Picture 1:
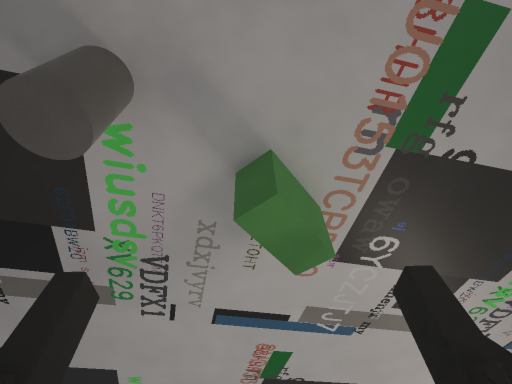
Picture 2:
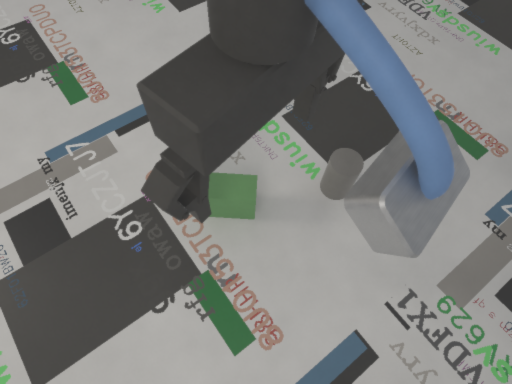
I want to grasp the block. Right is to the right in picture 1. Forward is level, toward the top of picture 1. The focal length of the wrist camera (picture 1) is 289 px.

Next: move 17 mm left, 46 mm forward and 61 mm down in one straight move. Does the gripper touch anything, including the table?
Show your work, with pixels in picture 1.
Path of the gripper's tip: [248, 282] to [204, 92]
Height above the table: 72 mm to 11 mm
After 45 mm, a finger hits the cylinder at [69, 148].
Answer: Yes.

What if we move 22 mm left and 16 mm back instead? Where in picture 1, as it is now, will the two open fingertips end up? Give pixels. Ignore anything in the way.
[48, 312] and [330, 306]
